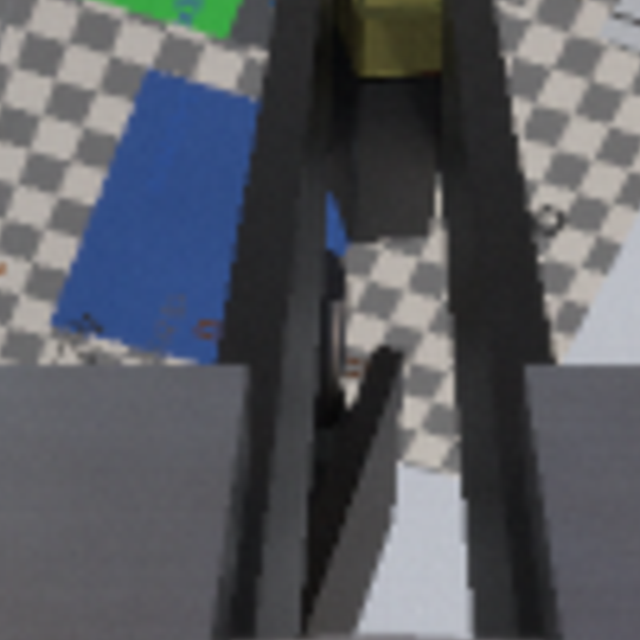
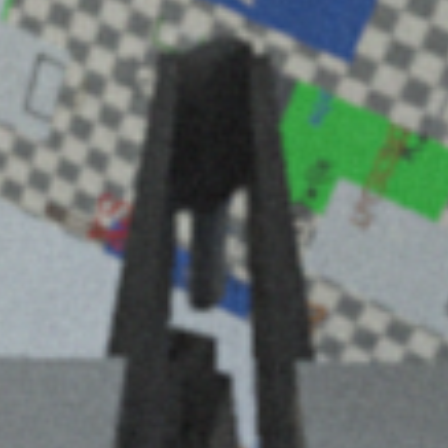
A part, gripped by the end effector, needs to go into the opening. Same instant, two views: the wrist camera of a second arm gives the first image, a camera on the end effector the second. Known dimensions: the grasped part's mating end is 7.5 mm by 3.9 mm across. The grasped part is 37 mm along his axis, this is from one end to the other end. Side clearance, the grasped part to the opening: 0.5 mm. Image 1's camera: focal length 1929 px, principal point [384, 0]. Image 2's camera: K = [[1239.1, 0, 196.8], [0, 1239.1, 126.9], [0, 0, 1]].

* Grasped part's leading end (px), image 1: [326, 274]
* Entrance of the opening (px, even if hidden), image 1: [377, 201]
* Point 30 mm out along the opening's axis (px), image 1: [361, 444]
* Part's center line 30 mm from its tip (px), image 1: [310, 504]
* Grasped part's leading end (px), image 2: [206, 301]
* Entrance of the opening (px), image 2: [177, 346]
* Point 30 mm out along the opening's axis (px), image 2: [180, 149]
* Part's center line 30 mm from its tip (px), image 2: [215, 95]
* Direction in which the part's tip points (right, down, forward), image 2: [-0.04, 0.95, 0.30]
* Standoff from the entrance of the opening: 0.0081 m
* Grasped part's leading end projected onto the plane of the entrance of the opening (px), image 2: [205, 353]
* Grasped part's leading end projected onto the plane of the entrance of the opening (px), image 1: [329, 204]
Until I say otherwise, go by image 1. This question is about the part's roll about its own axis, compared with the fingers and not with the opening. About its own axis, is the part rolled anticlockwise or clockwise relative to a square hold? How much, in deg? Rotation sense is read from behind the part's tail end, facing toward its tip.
Hard to tell from this view: somewhere between 37 degrees clockwise and 7 degrees clockwise. A closer look or another angle would help.
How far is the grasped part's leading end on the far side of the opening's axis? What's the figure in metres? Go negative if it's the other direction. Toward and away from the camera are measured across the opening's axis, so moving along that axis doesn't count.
-0.0008
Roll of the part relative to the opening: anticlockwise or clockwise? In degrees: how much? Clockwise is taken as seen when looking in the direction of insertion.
Hard to tell from this view: probably between 23 degrees clockwise and 7 degrees anticlockwise. A closer look or another angle would help.
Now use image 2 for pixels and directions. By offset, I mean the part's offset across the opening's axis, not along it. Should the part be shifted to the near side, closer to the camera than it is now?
No
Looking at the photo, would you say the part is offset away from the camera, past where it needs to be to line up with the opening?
No
